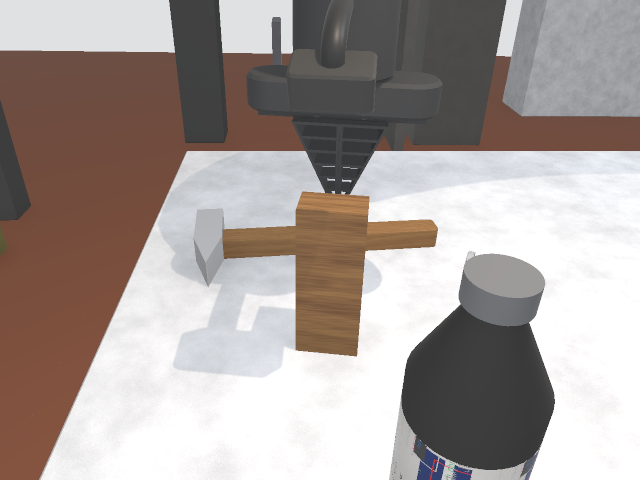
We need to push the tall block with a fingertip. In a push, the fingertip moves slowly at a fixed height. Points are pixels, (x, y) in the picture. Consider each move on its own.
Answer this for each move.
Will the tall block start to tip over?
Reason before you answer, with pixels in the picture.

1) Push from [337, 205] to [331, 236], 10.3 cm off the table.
Center of mass: [330, 277]
The push is 10.3 cm up, and the edge of the base is 1.6 cm past the center of mass.
Tipping takes table friction over about 0.2, and most tables have more.
Answer: Yes.

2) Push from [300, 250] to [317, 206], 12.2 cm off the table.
Center of mass: [330, 277]
The push is 12.2 cm up, and the edge of the base is 1.8 cm past the center of mass.
Tipping takes table friction over about 0.1, and most tables have more.
Answer: Yes.
